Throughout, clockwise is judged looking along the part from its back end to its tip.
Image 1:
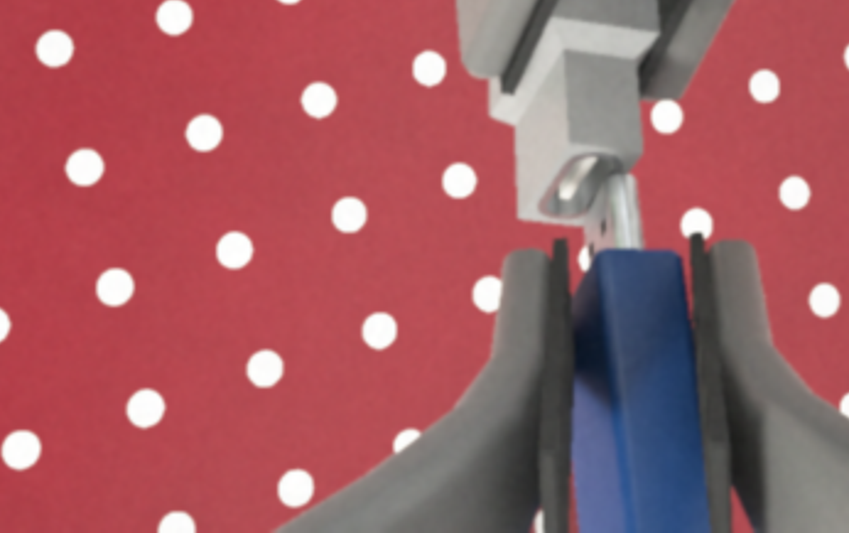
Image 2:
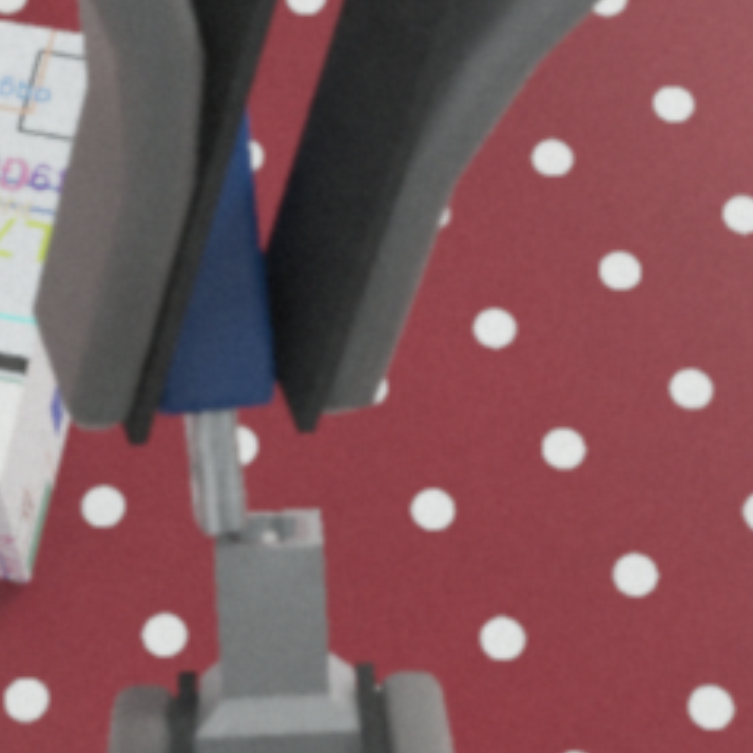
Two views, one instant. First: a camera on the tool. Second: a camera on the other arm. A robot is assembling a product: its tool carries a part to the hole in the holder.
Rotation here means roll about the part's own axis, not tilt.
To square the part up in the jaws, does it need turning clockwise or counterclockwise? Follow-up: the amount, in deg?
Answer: 17 degrees counterclockwise

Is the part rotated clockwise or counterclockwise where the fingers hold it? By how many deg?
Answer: 17 degrees clockwise
